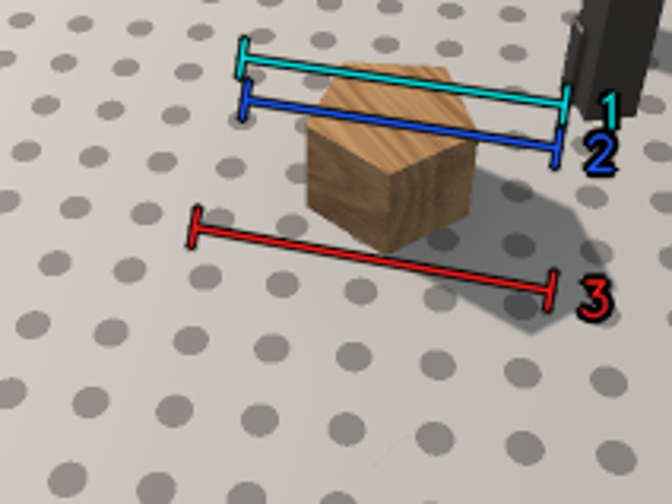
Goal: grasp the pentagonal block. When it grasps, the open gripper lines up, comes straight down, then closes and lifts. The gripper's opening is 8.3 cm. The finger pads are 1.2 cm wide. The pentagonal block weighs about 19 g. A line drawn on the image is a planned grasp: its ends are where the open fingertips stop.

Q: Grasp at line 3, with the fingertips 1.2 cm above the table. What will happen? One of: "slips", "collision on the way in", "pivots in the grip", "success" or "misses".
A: misses
